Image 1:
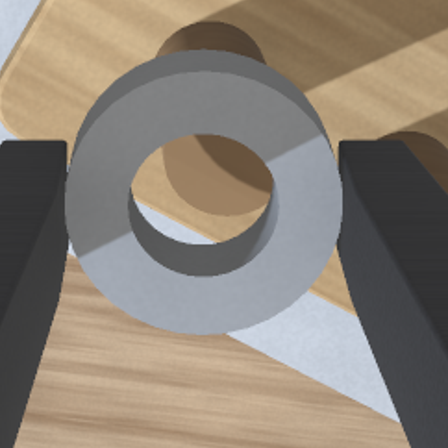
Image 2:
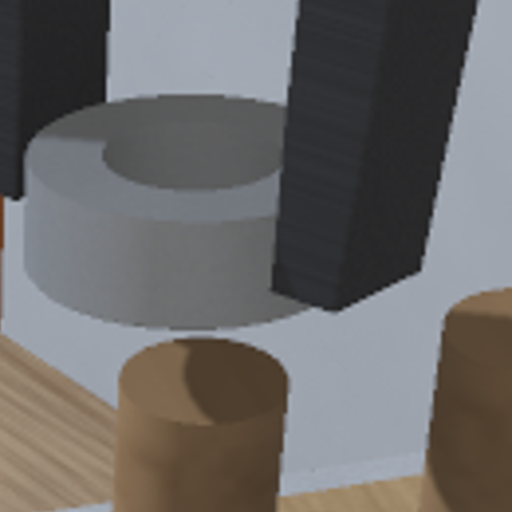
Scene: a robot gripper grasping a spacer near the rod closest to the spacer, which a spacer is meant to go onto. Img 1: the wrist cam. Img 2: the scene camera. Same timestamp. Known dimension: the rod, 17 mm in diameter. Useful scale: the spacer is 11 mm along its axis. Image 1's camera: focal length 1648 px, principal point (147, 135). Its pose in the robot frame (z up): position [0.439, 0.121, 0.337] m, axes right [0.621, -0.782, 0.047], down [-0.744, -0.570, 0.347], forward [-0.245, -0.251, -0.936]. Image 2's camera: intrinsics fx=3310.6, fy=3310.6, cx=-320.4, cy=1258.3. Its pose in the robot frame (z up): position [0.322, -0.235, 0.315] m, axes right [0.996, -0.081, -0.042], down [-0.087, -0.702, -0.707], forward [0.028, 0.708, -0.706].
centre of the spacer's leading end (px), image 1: (201, 177)
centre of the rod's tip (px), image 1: (229, 155)
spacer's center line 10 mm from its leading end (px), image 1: (203, 204)
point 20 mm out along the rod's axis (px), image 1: (245, 216)
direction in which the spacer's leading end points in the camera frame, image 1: [0.01, -0.29, 0.96]
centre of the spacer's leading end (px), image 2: (186, 262)
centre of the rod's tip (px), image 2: (203, 380)
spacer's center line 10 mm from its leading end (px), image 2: (192, 164)
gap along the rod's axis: 11 mm
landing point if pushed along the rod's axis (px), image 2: (179, 359)
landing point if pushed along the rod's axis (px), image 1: (195, 146)

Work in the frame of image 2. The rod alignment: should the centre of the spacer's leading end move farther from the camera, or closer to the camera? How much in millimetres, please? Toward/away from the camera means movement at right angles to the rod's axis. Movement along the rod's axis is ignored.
closer, 4 mm

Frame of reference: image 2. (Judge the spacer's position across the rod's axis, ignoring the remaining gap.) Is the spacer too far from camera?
Yes

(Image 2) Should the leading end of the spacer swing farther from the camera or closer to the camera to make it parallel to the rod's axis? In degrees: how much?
farther, 5°

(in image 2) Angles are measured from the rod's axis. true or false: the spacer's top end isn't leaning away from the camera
false

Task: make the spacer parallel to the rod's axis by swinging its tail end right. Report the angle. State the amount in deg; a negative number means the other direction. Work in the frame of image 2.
0

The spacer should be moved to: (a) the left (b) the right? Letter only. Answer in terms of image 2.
b

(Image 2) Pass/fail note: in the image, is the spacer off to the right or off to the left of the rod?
Off to the left
